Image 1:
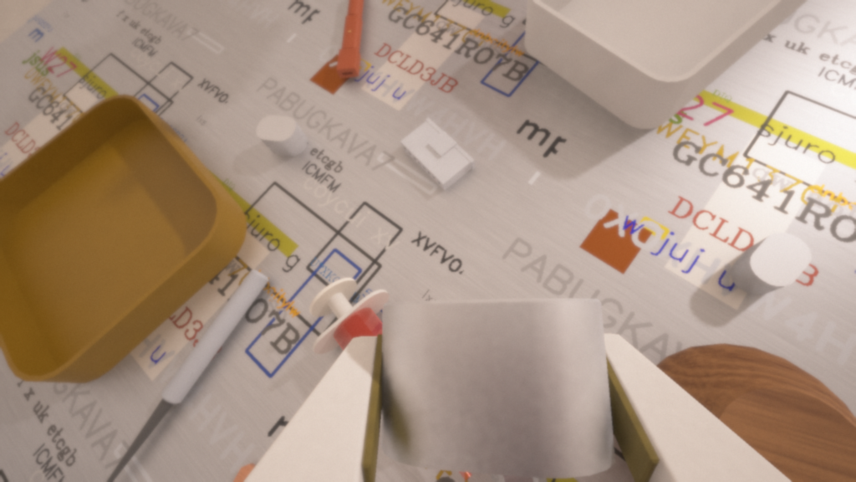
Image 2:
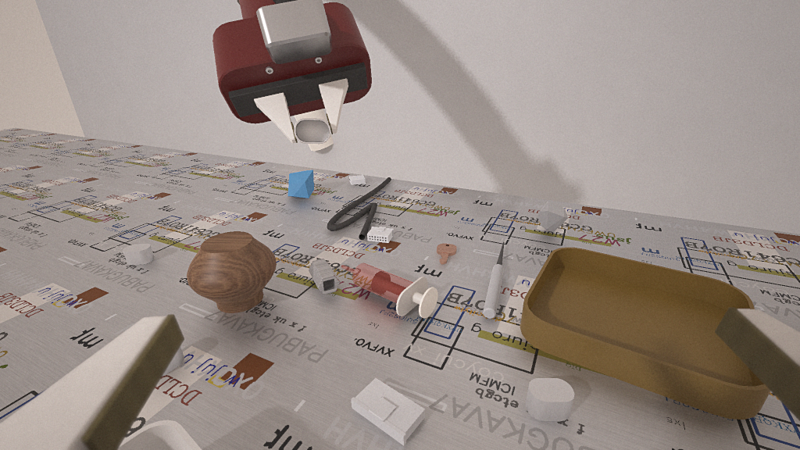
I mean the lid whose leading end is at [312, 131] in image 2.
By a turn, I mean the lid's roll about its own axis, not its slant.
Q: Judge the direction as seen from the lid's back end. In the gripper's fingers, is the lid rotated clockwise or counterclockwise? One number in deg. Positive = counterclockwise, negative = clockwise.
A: 15
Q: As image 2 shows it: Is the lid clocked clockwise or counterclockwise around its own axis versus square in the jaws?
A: clockwise
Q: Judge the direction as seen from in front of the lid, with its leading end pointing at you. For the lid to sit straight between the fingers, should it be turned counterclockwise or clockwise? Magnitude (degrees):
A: counterclockwise, 15 degrees
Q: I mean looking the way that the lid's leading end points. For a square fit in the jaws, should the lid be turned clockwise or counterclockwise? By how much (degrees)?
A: clockwise, 15 degrees
